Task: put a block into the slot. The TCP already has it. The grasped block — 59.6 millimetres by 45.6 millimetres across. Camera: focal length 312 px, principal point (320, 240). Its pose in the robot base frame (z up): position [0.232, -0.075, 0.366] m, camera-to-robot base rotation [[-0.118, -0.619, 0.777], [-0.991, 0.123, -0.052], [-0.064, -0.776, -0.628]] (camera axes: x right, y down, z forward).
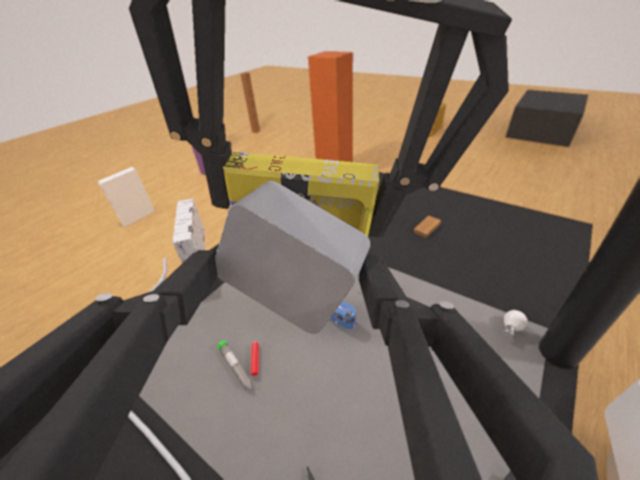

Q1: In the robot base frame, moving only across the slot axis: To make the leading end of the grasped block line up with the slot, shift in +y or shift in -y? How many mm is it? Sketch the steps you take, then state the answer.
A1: Move right ≈ 1.7 mm, along [-0.20, -0.95, -0.24]
Move away from the camera ≈ 9.4 mm, along [0.11, 0.22, -0.97]
y: 1.7 × -0.95 + 9.4 × 0.22 = 0.5 mm
=> 0.5 mm +y

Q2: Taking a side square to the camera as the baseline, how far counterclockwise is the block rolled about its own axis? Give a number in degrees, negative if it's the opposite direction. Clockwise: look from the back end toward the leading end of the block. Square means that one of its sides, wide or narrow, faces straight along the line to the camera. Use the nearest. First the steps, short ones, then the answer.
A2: Across its leading end, its midline runs from (253, 212) to (353, 272)
Square to the camera, that would run from (257, 205) to (348, 277)
So it's rolled about 10° counterclockwise
=> +10

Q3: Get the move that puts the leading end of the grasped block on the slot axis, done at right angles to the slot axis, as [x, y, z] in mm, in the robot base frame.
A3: [0.7, 0.4, -9.6]

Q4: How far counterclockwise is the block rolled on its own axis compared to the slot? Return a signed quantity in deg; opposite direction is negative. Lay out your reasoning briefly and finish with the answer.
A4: Across its leading end, its midline runs from (253, 212) to (353, 272)
Matched to the slot, that would run from (251, 227) to (359, 257)
So it's rolled about 19° clockwise
=> -19

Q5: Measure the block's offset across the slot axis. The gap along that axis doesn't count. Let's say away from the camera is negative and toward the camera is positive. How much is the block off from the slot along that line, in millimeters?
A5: +9.4 mm

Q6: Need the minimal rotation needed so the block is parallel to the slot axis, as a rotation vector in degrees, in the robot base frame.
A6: [-4, -12, 14]

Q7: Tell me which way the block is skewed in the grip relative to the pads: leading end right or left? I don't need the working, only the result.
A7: right

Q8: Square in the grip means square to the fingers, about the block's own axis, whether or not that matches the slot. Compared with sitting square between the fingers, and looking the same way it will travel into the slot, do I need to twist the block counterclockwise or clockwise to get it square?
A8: counterclockwise

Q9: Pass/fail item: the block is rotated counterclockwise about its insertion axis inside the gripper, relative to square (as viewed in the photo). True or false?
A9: False

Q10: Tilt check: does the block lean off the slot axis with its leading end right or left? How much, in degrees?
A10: 16° right

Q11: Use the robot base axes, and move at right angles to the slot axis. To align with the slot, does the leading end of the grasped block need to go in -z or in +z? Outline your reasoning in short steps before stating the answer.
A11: Move right ≈ 1.7 mm, along [-0.20, -0.95, -0.24]
Move away from the camera ≈ 9.4 mm, along [0.11, 0.22, -0.97]
z: 1.7 × -0.24 + 9.4 × -0.97 = -9.5 mm
=> -z

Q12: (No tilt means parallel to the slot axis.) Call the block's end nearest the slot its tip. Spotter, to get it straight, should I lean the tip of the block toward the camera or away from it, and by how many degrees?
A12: Toward the camera, 9°

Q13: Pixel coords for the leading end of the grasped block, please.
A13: (303, 242)

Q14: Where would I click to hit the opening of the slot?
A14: (309, 227)

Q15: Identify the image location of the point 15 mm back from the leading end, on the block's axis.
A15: (290, 257)

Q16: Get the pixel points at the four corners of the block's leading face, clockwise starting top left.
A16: (266, 176), (375, 239), (334, 299), (243, 243)

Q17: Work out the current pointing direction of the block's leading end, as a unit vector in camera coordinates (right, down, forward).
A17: [0.34, -0.48, 0.81]

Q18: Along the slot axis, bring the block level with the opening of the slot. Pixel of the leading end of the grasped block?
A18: (308, 214)
